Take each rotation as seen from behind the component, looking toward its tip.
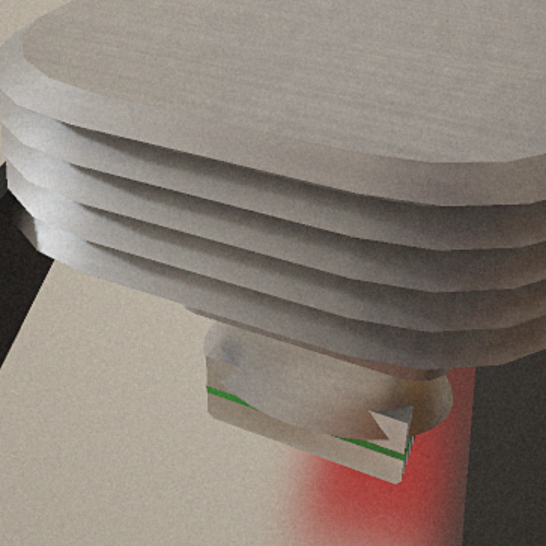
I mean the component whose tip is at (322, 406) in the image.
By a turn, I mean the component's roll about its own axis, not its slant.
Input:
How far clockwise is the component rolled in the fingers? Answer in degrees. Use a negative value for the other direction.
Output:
20
